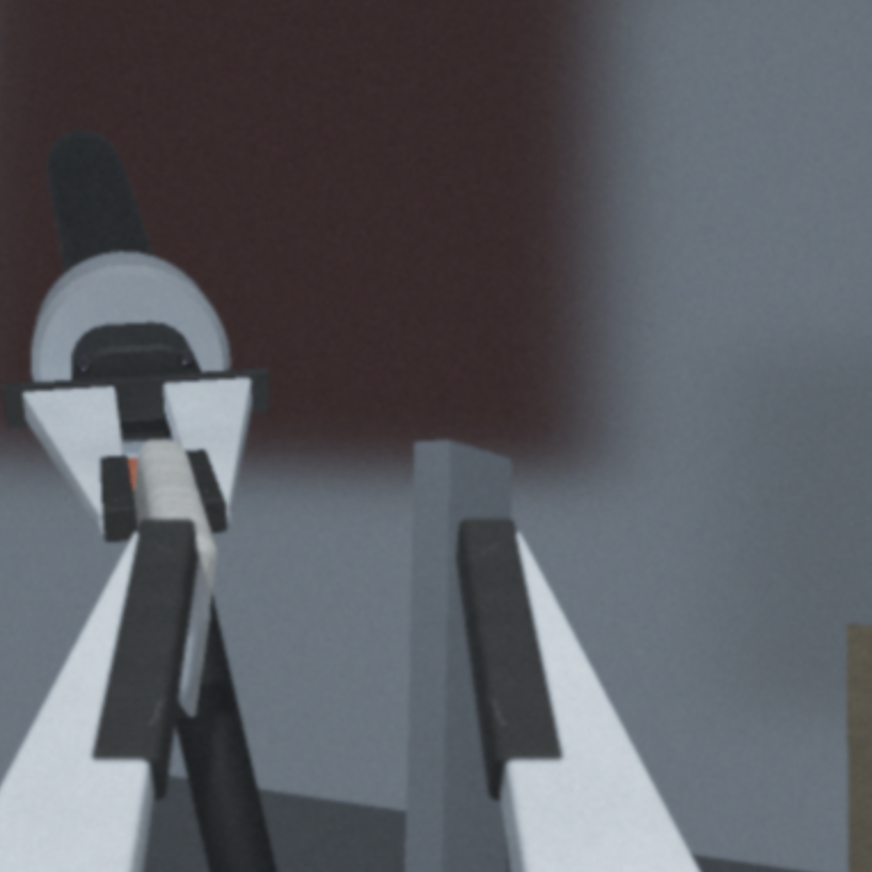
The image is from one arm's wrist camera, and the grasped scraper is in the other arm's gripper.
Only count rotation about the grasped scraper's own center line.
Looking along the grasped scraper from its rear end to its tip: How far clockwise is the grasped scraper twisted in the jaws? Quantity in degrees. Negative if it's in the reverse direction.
-11
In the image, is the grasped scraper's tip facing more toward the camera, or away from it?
Toward
